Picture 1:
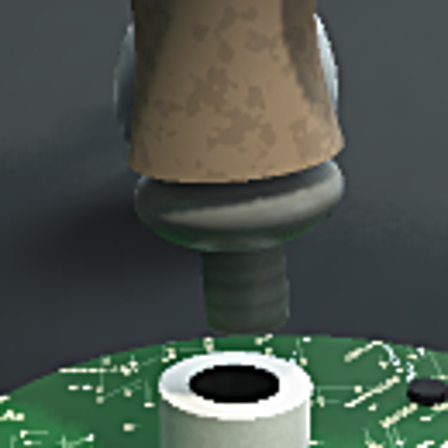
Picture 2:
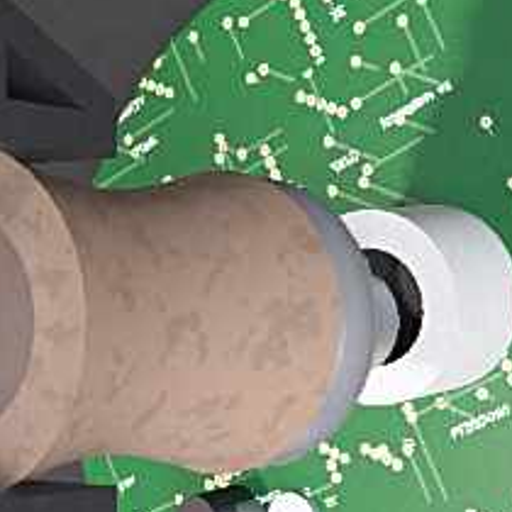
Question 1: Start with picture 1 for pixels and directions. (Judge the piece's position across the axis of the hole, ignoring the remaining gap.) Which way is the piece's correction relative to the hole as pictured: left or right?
Left
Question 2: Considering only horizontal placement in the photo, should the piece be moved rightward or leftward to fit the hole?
It should be moved leftward.
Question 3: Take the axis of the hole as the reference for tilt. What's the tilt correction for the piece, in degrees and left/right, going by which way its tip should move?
5° left
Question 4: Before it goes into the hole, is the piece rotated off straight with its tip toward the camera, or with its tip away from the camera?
It's rotated with its tip toward the camera.
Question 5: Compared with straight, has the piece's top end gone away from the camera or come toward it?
Away
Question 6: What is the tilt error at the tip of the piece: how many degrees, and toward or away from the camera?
2° toward the camera
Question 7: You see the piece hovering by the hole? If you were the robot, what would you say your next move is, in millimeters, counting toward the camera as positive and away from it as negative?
+2.4 mm
